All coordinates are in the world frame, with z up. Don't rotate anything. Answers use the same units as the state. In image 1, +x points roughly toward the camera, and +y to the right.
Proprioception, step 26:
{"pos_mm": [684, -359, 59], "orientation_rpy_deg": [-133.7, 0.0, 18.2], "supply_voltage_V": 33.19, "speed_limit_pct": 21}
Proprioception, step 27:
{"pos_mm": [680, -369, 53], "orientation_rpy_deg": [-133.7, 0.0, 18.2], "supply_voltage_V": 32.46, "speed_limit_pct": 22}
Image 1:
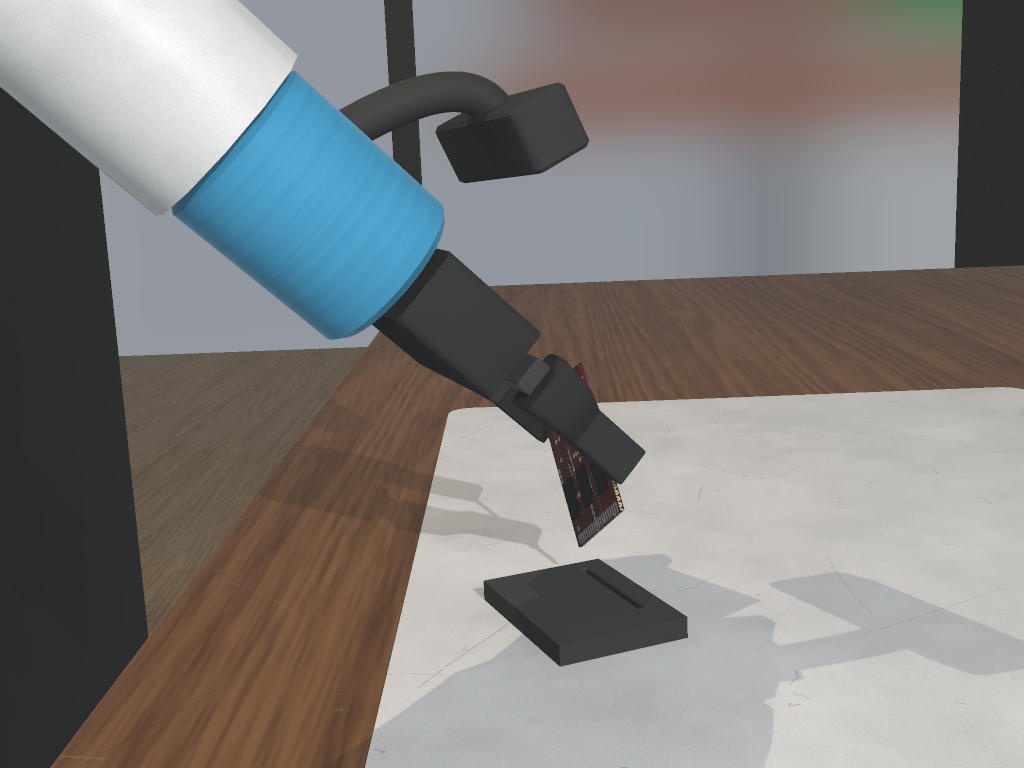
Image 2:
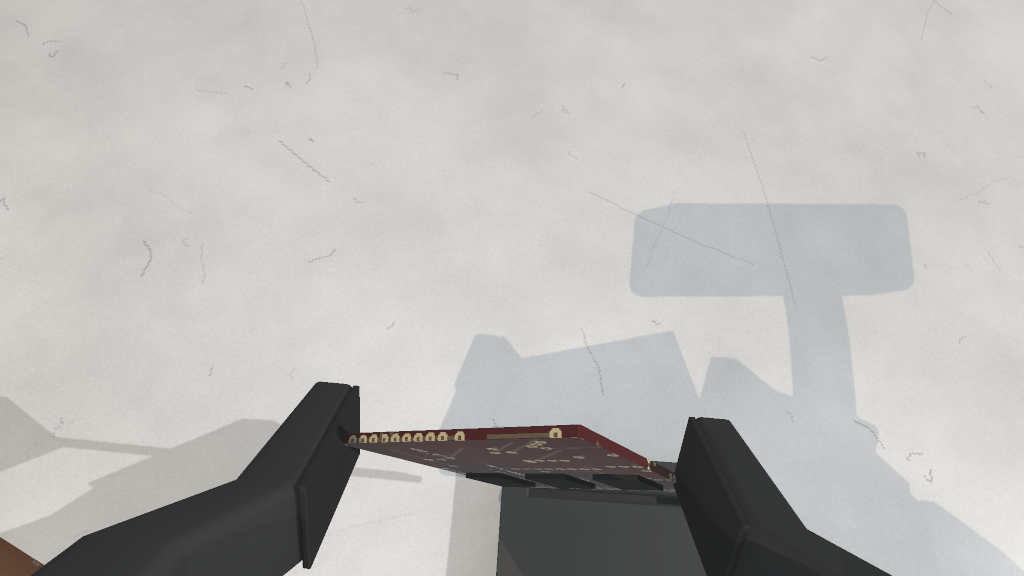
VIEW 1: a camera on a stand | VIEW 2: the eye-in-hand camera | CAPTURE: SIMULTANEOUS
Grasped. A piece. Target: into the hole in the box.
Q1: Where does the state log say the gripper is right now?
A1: [680, -369, 53]
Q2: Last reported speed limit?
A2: 22%
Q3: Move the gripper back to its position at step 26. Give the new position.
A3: [684, -359, 59]
